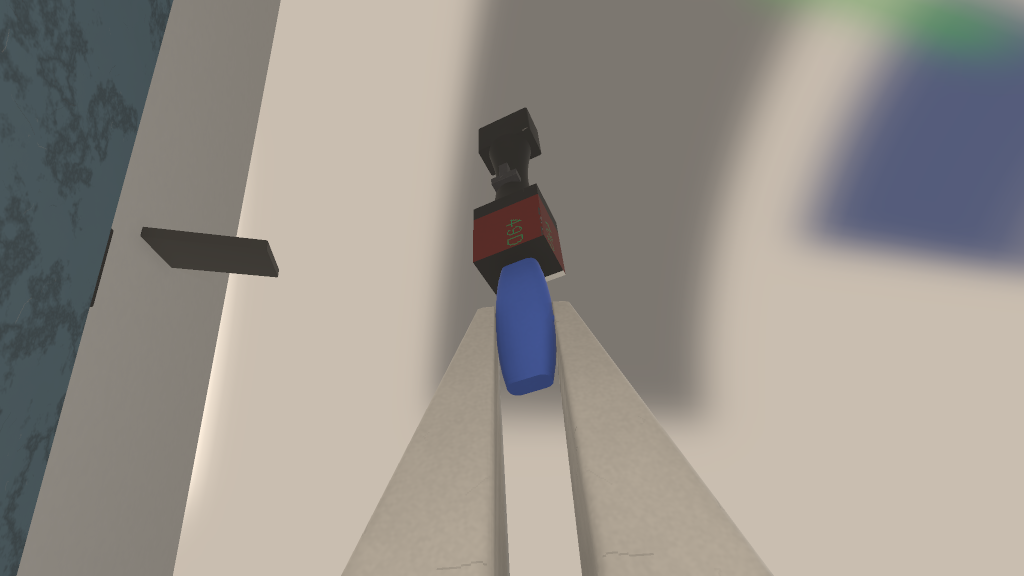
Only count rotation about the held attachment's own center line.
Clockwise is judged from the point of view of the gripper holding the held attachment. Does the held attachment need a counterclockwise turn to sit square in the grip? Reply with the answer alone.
No
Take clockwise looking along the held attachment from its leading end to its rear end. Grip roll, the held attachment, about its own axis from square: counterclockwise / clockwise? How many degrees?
Clockwise, 21°
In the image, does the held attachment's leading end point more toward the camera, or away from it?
Away
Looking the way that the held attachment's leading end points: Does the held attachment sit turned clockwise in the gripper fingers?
No
